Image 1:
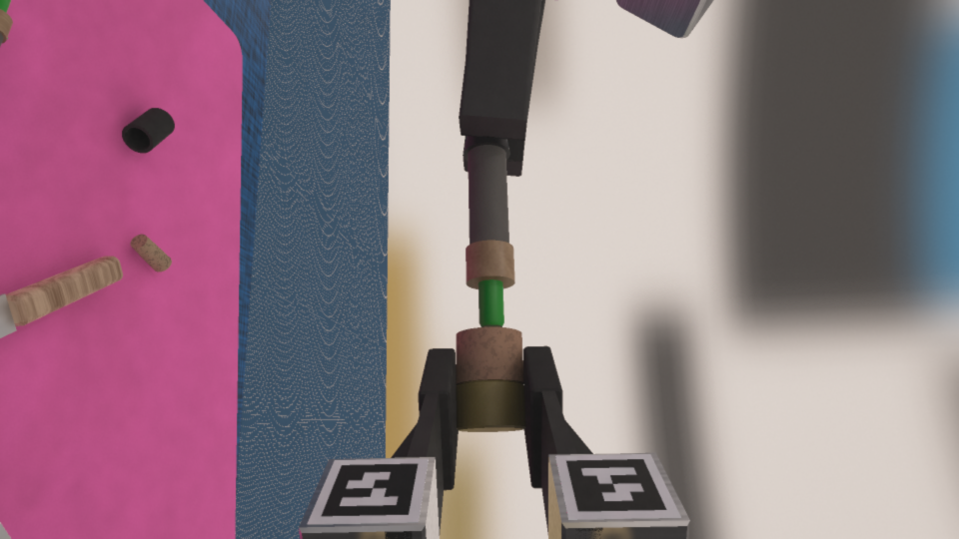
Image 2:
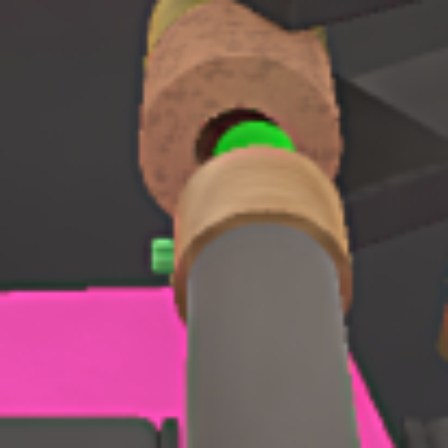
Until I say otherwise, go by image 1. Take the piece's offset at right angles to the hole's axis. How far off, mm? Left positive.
-0.8 mm
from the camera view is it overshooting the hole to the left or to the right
to the right
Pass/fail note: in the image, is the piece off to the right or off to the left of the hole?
Off to the right
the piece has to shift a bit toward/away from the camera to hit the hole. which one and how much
away, 1.2 mm
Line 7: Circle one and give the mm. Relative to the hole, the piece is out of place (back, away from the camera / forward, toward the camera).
Forward, toward the camera, 1.2 mm
